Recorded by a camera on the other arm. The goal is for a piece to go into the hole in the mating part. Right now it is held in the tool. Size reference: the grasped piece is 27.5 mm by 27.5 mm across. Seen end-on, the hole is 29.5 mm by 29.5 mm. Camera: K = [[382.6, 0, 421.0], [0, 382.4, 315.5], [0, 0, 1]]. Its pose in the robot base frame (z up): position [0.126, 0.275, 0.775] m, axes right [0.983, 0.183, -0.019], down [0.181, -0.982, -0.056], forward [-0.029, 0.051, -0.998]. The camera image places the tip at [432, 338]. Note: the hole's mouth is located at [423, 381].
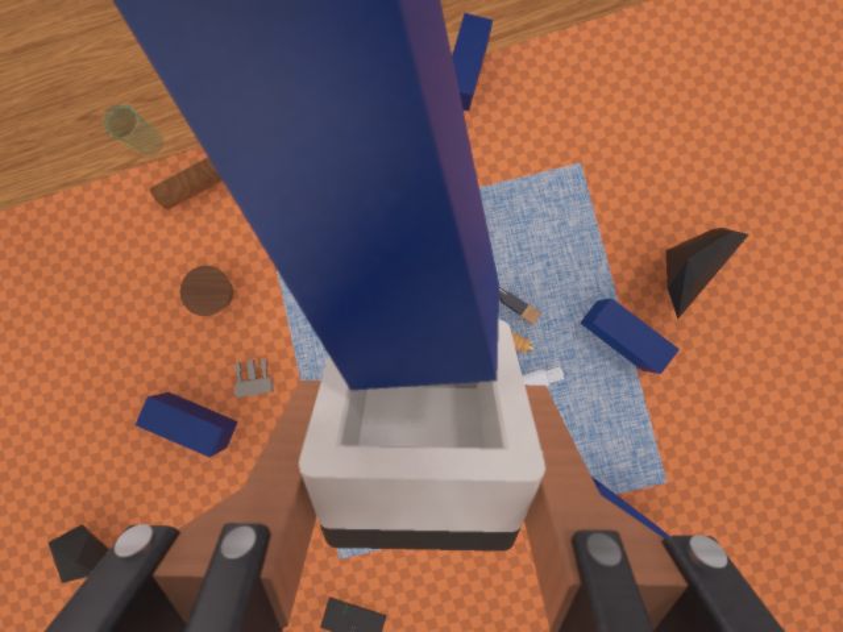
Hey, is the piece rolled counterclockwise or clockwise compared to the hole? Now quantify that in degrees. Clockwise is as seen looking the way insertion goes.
9° clockwise
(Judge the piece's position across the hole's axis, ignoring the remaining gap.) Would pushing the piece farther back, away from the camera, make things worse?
Yes
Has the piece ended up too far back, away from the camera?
Yes
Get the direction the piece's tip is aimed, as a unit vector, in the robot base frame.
[0.40, -0.66, -0.63]
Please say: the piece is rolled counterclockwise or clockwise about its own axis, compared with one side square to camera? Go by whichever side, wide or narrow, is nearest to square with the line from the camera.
Clockwise
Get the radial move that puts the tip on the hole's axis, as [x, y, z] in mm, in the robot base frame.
[-1.1, -3.4, 3.6]
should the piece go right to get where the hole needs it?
no
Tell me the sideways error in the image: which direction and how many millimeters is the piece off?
Right, 1.6 mm
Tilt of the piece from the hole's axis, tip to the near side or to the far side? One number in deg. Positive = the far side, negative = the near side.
-1
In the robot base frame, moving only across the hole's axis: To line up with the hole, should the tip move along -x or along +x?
-x
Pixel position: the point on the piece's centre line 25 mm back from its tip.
[392, 229]
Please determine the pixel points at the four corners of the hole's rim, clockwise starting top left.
[361, 333], [485, 335], [504, 446], [340, 443]
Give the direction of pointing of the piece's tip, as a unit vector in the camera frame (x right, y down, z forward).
[0.29, 0.76, 0.58]
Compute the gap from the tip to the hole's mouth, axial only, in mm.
8.1
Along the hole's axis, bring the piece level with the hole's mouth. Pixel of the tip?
[431, 365]
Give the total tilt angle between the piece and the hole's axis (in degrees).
18
